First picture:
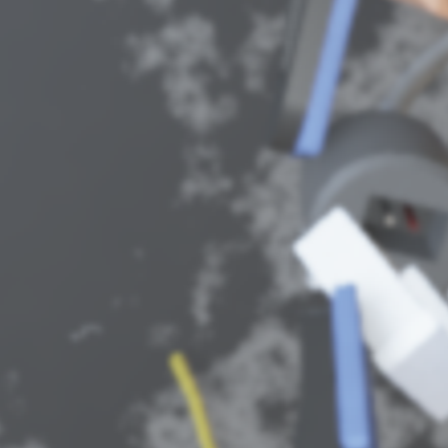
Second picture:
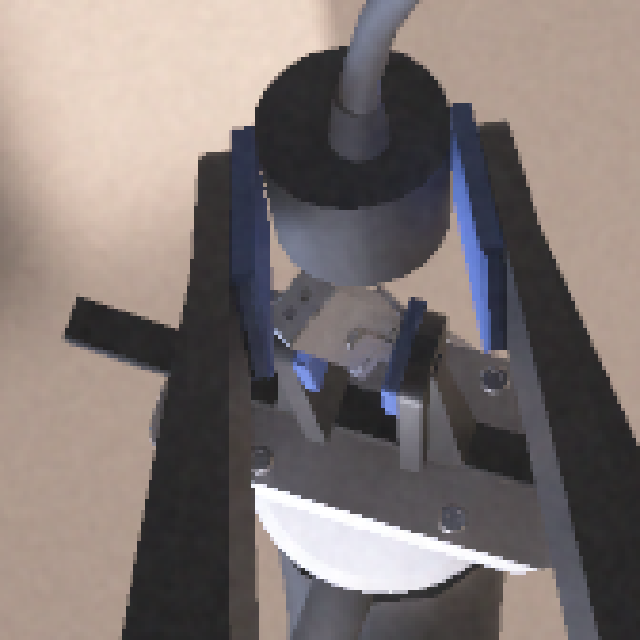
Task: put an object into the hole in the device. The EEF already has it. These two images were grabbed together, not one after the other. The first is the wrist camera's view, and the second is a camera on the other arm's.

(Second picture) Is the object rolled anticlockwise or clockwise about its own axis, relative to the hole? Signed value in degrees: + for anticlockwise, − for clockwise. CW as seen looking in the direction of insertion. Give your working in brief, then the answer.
Across its leading end, its midline runs from (273, 332) to (321, 275)
Matched to the hole, that would run from (265, 313) to (331, 294)
So it's rolled about 36° clockwise
So: -36

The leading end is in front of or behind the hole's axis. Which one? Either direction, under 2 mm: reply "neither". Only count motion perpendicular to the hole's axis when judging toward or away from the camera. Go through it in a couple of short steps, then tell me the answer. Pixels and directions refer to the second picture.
The second picture: leading end at (297, 303), hole at (368, 221)
The first picture: leading end at (338, 248), hole at (403, 228)
Let g be the gap along the axis, d the offset away from the second picture's camera, and s the offset to the right in the second picture
s ≈ -8.3 mm
In the second picture it looks 7.8 mm out along the axis: 0.47 g - 0.88 d - 0.06 s = 7.8
In the first picture it looks -0.2 mm out along the axis: 0.39 g + 0.73 d + 0.57 s = -0.2
Solving: g = 13.6 mm, d = -1.0 mm
So: neither

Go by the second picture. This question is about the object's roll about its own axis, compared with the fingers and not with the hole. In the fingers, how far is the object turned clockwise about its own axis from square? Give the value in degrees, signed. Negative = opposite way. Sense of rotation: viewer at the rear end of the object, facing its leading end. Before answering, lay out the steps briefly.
Across its leading end, its midline runs from (273, 332) to (321, 275)
Square in the fingers, that would run from (286, 340) to (309, 267)
So it's rolled about 26° anticlockwise
So: -26

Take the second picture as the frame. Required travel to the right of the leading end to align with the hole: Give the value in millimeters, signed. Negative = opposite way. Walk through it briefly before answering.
Leading end at (297, 303), hole at (368, 221)
Gap along the axis ≈ 13.5 mm
Pushed straight in, it lands at (284, 245)
Its miss has a component of 87.2 px to the left
Scale that way ≈ 10.45 px/mm
Offset = 87.2 / 10.45 = 8.3 mm
So: 8.3

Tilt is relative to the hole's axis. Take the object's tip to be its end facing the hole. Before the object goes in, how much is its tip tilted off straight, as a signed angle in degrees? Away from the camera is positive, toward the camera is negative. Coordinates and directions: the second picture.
-8°

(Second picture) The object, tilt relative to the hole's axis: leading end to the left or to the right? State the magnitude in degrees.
left, 26 deg

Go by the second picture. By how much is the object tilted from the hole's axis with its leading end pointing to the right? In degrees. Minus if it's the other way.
-26

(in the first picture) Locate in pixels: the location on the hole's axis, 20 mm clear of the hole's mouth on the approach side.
(433, 314)

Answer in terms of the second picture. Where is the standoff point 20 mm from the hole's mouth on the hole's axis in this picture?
(377, 307)

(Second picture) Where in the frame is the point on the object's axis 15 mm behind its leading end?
(363, 329)

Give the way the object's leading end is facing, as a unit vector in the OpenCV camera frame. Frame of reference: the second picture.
[-0.41, -0.30, -0.86]

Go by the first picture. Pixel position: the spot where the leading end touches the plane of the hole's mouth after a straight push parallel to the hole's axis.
(326, 195)

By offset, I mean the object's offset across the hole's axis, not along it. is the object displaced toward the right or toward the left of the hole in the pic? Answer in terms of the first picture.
toward the left

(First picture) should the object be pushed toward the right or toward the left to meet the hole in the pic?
toward the right
